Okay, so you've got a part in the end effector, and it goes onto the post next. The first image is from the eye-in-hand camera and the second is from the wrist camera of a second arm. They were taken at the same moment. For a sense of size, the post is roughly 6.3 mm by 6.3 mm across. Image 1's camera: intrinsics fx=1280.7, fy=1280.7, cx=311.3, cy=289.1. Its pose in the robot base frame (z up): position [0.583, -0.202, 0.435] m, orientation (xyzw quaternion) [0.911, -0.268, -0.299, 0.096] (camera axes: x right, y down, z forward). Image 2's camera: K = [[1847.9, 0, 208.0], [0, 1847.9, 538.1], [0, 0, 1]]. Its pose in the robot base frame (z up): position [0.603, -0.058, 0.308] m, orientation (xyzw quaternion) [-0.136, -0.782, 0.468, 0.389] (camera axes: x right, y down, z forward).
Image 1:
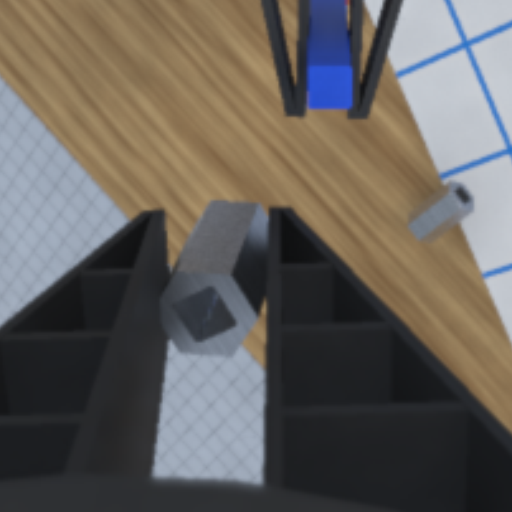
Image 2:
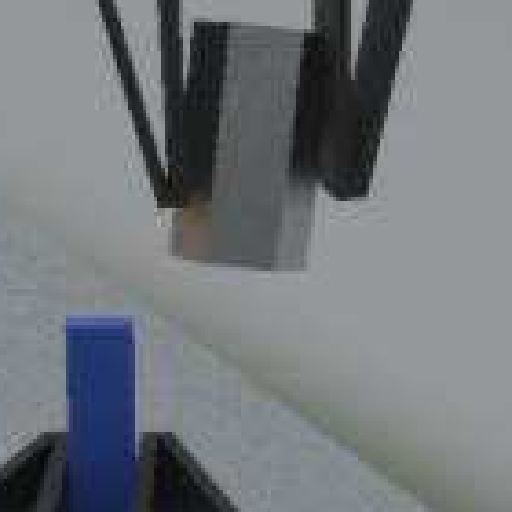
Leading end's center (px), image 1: [236, 238]
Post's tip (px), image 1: [329, 87]
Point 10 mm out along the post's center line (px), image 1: [330, 108]
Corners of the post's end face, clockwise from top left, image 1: [307, 66], [351, 65], [351, 108], [308, 109]
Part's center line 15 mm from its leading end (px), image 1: [217, 284]
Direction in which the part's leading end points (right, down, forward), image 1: [0.12, -0.46, 0.88]
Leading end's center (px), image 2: [237, 263]
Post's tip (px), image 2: [99, 321]
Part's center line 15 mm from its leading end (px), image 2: [253, 116]
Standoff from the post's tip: 2.3 mm
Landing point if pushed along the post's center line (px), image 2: [237, 285]
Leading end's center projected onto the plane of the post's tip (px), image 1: [237, 232]

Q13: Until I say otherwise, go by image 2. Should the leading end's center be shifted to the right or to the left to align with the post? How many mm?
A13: Left, 13.6 mm

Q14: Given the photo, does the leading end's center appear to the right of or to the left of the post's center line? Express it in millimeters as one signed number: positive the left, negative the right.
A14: -13.6

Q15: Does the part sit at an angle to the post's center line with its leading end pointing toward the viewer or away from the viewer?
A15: Toward

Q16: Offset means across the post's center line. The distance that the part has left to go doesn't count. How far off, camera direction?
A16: 22.9 mm too far from the camera.

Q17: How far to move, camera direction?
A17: 22.9 mm toward the camera.

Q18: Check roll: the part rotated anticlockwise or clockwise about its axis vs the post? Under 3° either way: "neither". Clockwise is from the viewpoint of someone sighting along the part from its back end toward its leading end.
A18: Anticlockwise
